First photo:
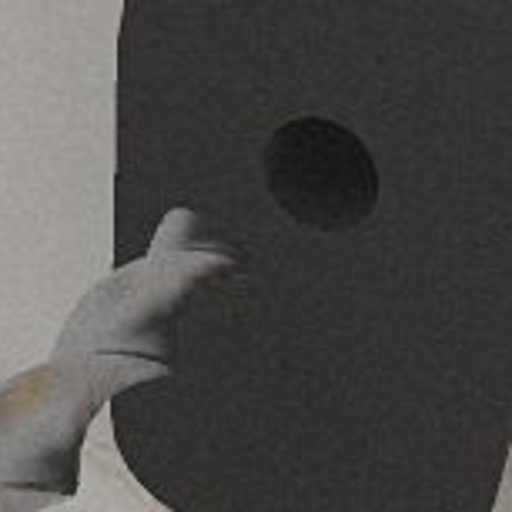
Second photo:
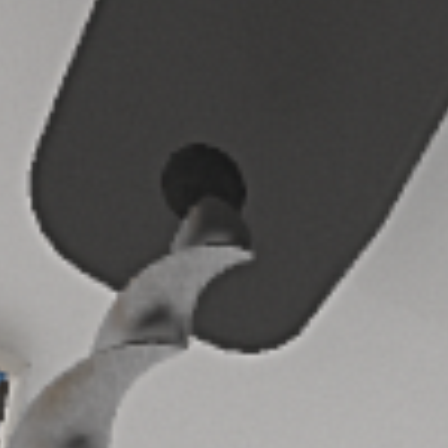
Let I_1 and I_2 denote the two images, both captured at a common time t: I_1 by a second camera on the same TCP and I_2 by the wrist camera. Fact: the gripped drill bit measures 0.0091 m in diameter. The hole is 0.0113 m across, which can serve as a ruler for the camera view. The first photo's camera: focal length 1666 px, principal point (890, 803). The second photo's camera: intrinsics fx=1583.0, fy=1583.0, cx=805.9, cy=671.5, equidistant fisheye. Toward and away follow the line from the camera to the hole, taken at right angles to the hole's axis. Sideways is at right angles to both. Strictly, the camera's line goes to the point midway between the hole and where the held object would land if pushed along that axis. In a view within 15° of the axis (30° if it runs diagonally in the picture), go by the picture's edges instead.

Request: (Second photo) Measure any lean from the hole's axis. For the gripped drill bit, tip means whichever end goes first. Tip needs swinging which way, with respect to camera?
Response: Toward the camera.
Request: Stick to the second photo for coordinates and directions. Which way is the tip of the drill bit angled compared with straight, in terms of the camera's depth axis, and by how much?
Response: Away from the camera, 3°
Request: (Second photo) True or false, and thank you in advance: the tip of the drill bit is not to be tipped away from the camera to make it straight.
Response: True
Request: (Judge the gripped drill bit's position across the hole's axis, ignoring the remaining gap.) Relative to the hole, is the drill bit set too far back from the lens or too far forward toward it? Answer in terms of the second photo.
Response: Too far forward toward the lens, 6.7 mm.
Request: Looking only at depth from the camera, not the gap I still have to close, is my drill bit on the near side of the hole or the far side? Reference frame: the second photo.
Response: It's on the near side.
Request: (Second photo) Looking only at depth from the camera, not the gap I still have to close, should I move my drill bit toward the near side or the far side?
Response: Toward the far side.
